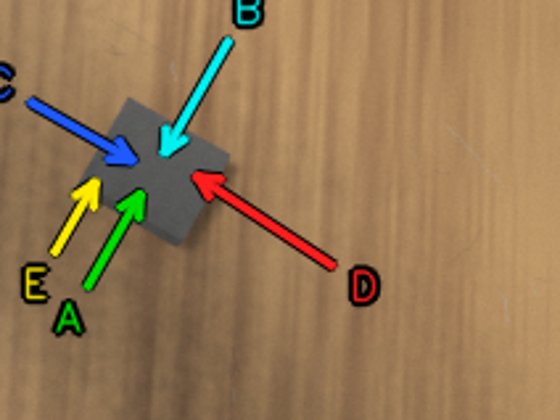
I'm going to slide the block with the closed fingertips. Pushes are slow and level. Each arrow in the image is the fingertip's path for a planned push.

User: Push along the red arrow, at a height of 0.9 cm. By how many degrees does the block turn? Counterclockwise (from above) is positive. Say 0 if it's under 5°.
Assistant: 16
